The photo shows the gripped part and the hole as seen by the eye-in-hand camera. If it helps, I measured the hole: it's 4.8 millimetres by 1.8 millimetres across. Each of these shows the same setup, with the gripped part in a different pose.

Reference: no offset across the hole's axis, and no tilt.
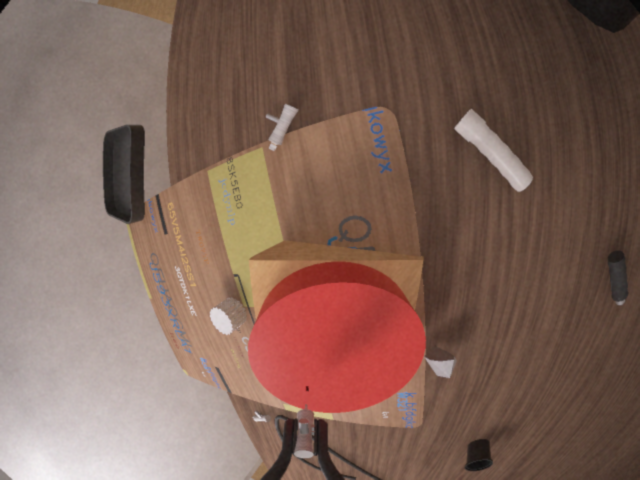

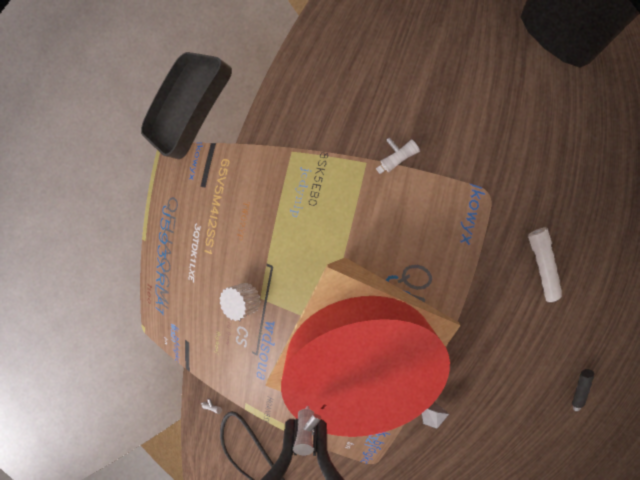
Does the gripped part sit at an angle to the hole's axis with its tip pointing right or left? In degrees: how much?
0.6° right

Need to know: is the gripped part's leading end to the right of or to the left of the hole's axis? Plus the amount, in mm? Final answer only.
9 mm left

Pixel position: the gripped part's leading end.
(306, 408)

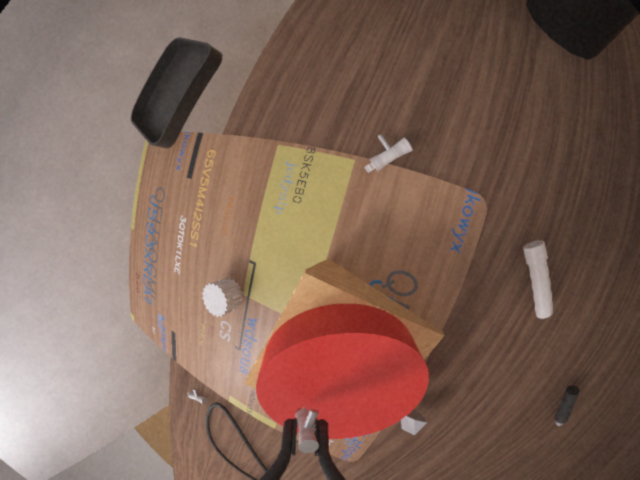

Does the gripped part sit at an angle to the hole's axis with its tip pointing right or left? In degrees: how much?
6.0° left

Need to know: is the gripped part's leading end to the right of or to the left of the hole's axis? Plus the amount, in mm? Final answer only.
2 mm right

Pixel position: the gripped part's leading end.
(303, 409)

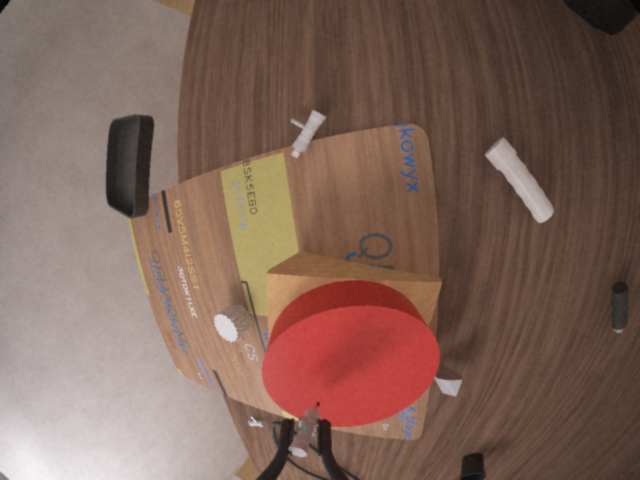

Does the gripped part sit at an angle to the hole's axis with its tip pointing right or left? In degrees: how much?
15.3° right

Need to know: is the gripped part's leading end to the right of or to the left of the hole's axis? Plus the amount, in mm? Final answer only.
1 mm left

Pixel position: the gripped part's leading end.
(315, 407)

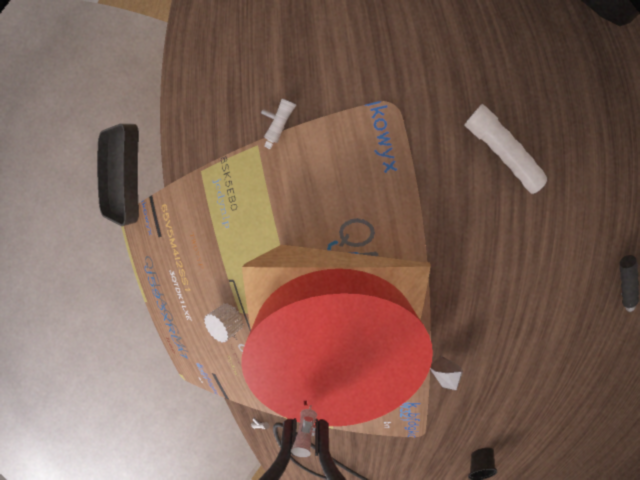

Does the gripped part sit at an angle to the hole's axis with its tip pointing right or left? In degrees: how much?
6.9° right

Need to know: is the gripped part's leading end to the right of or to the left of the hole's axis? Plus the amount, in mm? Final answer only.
3 mm right

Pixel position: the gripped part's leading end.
(310, 407)

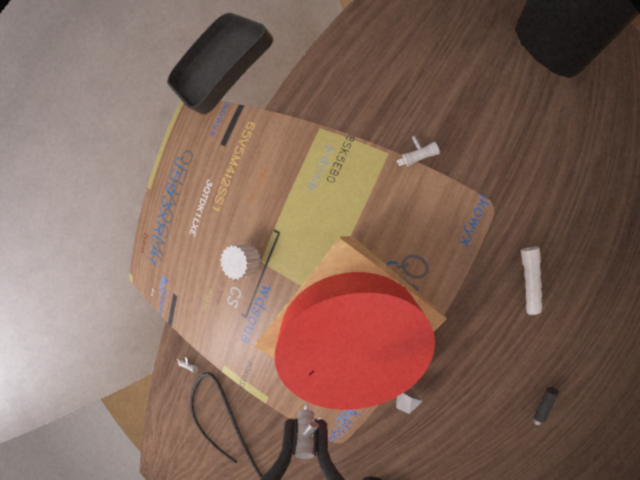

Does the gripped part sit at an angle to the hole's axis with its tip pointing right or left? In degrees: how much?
0.4° left

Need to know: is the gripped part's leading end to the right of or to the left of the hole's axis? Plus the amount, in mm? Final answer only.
2 mm left

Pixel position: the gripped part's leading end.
(306, 405)

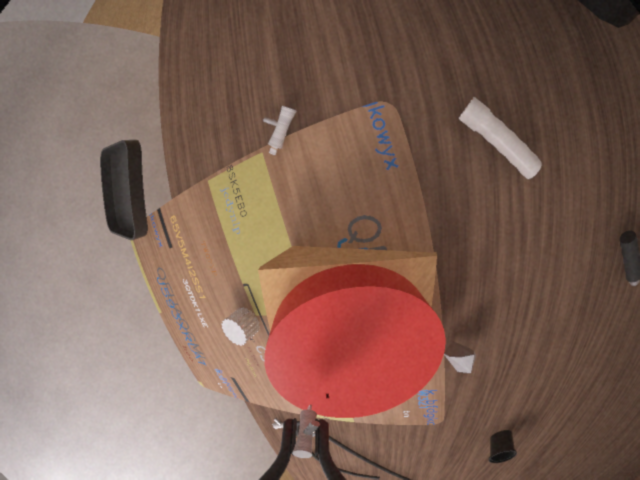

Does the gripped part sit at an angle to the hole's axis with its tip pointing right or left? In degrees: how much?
5.0° right

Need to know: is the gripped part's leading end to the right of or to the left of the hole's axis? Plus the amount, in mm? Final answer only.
10 mm left

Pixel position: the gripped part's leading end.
(309, 406)

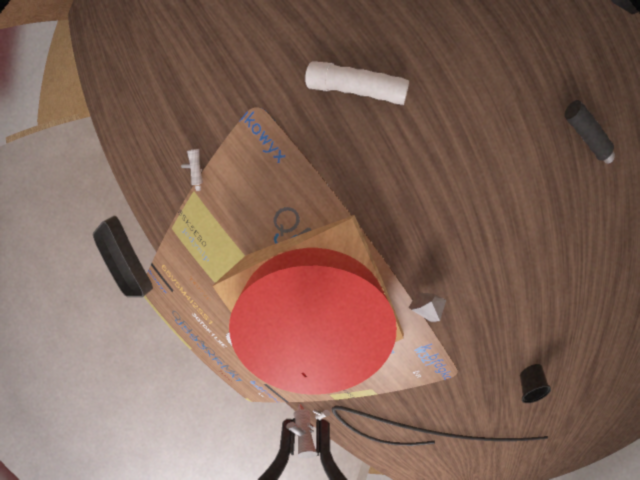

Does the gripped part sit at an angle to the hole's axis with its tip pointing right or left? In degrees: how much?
8.2° left

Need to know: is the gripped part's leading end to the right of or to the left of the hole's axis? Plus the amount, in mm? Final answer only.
1 mm left

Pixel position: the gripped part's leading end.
(300, 405)
